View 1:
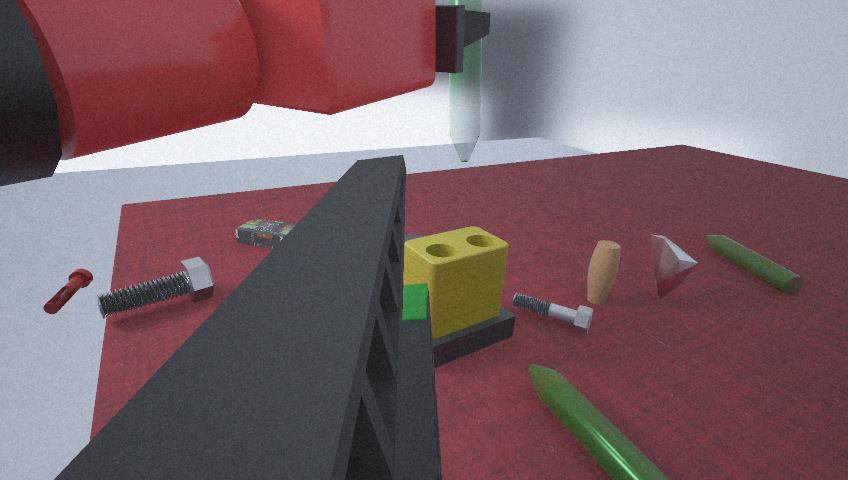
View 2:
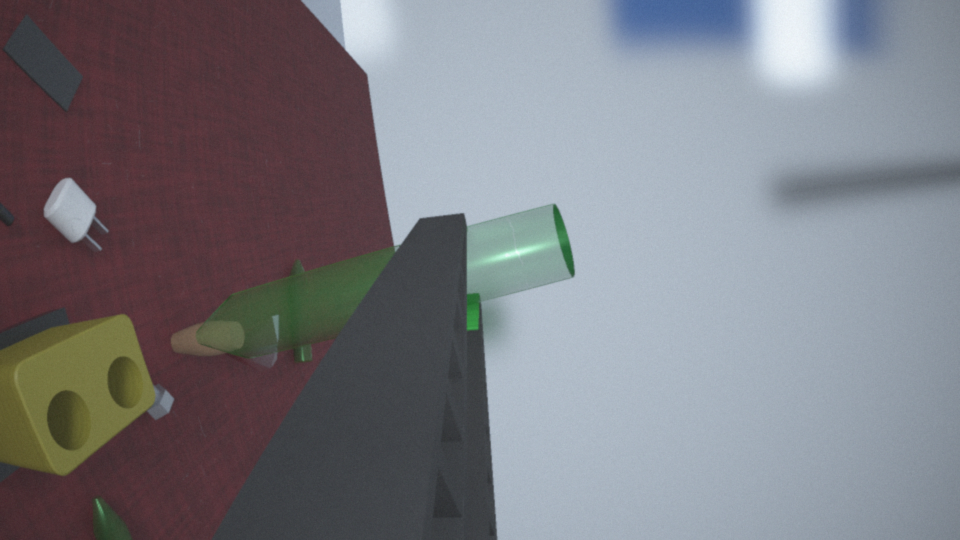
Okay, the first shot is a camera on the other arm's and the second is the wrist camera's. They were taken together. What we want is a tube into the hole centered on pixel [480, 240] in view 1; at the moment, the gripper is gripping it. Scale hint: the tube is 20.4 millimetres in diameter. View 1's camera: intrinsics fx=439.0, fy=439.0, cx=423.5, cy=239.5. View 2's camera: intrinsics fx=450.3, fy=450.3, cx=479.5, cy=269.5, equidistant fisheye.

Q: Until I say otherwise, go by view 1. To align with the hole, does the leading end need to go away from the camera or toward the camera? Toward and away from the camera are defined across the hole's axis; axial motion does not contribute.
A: toward

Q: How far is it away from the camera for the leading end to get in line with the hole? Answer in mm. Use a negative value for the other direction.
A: -7.5

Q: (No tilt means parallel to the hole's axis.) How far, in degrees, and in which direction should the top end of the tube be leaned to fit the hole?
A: 4° to the right

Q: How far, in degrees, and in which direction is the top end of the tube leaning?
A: 4° to the left

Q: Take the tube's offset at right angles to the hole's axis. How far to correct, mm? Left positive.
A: -16.4 mm

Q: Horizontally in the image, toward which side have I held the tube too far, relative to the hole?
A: The left.

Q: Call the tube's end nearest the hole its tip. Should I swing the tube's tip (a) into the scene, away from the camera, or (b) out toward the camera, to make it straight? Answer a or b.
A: a

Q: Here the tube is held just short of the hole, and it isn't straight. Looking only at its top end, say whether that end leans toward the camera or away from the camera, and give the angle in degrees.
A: Away from the camera, 4°
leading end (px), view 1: (464, 161)
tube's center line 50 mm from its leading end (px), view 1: (465, 83)
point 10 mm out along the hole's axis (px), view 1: (482, 227)
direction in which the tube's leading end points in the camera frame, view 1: [0.02, 0.94, 0.33]
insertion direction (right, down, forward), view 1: [-0.04, 0.91, 0.40]
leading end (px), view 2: (200, 337)
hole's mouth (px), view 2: (125, 382)
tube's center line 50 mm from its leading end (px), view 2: (332, 301)
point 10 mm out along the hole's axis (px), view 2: (141, 381)
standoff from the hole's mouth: 54.4 mm
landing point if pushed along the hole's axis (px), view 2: (100, 350)
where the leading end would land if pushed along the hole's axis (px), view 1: (458, 234)

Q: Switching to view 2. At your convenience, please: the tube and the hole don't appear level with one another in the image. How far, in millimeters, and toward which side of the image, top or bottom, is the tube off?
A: Toward the top, 13.4 mm

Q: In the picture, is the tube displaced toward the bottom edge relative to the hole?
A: No
